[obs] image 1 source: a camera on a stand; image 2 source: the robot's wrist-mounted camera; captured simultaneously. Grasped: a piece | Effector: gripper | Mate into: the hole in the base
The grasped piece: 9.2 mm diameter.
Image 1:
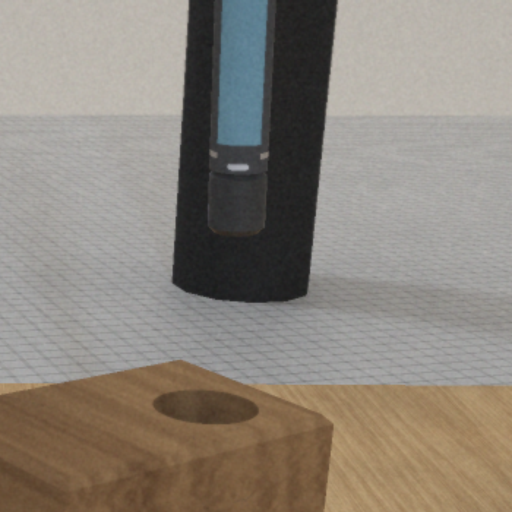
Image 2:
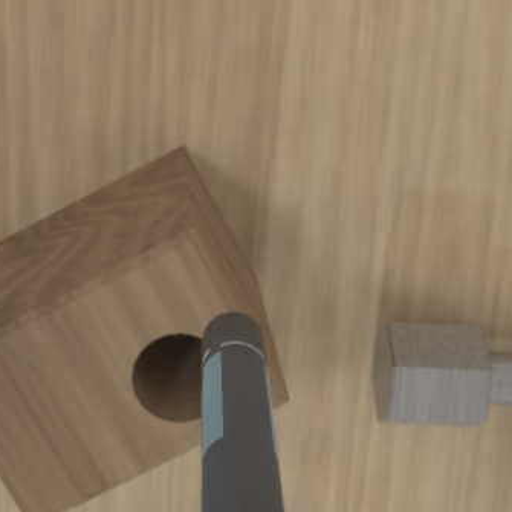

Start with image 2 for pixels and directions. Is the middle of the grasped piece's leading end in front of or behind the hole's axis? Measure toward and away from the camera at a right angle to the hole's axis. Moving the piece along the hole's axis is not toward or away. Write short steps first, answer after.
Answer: Image 2: leading end at [233, 337], hole at [179, 378]
Image 1: leading end at [235, 231], hole at [205, 406]
Let g be the gap along the axis, d the offset away from image 2's camera, and s the offset to the right in image 2
s ≈ 9.3 mm
In image 2 it looks -5.6 mm out along the axis: 0.4 g + 0.91 d - 0.05 s = -5.6
In image 1 it looks 28.4 mm out along the axis: 0.95 g - 0.29 d + 0.12 s = 28.4
Solving: g = 23.8 mm, d = -16.1 mm
Answer: in front
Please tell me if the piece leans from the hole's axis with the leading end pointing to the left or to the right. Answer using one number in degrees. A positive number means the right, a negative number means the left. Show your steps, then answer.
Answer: Leading end at [233, 337]
30 mm back along its center line: [238, 430]
If it were straight, that would be at [249, 426]
The difference has a component of 11.2 px to the left
At about 7.9 px/mm, that's 11.2 / 7.9 = 1.4 mm
Its back end leans asin(1.4 / 30) = 3° that way, so its leading end points to the right
Answer: 3
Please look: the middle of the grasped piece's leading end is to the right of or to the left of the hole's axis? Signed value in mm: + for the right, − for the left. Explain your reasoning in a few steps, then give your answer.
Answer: Leading end at [233, 337], hole at [179, 378]
Gap along the axis ≈ 23.8 mm
Pushed straight in, it lands at [223, 285]
Its miss has a component of 54.4 px to the right
Scale that way ≈ 5.81 px/mm
Offset = 54.4 / 5.81 = 9.4 mm
Answer: 9.4
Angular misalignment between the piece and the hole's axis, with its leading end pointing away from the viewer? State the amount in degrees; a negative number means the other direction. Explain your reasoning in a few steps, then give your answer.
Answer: If it were straight, the piece would be seen about 22° from end-on
It's seen about 23° from end-on
Its back end leans 23 - 22 = 1° away from the viewer, so its leading end points toward the viewer
Answer: -1
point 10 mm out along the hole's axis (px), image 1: [210, 344]
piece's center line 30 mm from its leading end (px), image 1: [243, 35]
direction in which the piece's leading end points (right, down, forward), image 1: [-0.02, 0.91, 0.42]
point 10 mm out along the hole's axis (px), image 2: [180, 402]
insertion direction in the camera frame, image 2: [0.01, -0.23, 0.97]
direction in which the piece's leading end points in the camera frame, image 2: [0.06, -0.25, 0.97]
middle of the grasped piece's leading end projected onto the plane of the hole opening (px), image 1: [224, 373]
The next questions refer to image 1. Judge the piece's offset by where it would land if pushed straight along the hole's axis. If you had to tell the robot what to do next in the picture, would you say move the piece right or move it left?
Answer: I'd say move it left.
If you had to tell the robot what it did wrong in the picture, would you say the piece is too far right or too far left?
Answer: I'd say it's too far right.
